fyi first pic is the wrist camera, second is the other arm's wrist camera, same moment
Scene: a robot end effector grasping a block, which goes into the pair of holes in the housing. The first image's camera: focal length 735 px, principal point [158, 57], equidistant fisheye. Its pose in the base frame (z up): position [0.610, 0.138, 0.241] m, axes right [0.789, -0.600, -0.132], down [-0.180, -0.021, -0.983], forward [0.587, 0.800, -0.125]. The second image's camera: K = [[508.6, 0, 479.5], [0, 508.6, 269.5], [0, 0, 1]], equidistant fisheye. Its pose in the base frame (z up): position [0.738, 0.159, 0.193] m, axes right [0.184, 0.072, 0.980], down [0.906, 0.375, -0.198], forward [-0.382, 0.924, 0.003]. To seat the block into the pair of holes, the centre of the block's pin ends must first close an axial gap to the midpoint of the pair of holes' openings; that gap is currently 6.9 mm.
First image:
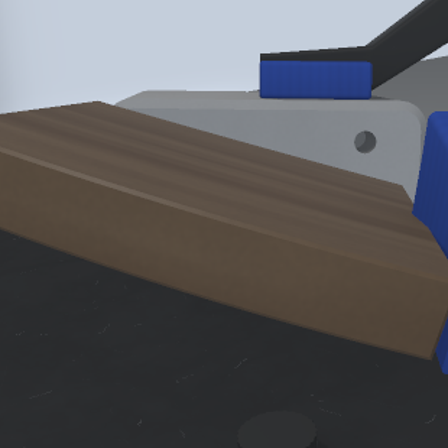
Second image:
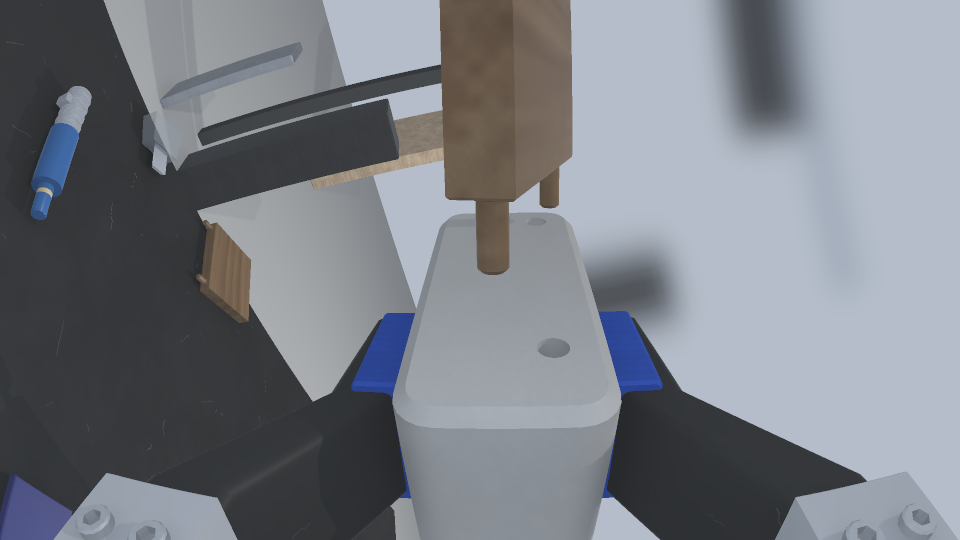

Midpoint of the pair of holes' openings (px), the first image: [252, 141]
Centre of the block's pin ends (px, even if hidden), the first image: [247, 158]
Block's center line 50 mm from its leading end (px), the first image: [203, 207]
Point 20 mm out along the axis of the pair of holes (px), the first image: [260, 153]
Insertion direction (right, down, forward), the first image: [0.06, 0.01, 1.00]
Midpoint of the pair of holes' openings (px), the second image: [542, 270]
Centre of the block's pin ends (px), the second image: [528, 231]
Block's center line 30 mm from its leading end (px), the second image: [526, 54]
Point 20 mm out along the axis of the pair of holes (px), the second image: [544, 159]
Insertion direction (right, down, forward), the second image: [0.03, 0.89, 0.46]
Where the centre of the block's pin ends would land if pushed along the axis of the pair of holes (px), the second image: [527, 266]
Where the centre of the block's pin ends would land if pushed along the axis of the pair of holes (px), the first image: [245, 154]
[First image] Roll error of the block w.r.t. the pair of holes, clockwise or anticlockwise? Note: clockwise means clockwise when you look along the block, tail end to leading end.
Clockwise
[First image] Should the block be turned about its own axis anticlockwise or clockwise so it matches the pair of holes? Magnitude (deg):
Anticlockwise, 14°
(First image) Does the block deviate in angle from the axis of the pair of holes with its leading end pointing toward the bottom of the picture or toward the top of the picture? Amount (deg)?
0°
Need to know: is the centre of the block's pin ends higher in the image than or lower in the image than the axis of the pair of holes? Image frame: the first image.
Lower
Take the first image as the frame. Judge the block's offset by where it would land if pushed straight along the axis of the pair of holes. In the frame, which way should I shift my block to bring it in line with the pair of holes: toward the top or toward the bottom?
top
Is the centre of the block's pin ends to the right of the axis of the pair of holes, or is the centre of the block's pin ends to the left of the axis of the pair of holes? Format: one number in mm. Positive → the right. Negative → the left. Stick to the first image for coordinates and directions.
-1.5
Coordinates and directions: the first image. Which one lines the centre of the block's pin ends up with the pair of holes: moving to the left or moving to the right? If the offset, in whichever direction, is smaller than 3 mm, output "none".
none
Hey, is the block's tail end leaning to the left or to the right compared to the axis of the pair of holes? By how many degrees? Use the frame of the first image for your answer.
Left, 10°
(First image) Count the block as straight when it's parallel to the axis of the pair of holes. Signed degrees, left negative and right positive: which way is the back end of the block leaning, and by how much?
-10°
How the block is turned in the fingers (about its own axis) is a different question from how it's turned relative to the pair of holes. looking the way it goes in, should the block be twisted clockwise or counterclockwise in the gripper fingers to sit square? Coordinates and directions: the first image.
counterclockwise
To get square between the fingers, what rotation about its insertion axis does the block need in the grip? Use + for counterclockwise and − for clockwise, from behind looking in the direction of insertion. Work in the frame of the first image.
14°
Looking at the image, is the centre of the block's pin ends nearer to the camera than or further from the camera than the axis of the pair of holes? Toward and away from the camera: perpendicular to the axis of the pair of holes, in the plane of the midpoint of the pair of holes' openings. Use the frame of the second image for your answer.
Further
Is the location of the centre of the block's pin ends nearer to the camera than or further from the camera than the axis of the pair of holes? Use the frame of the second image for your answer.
Further
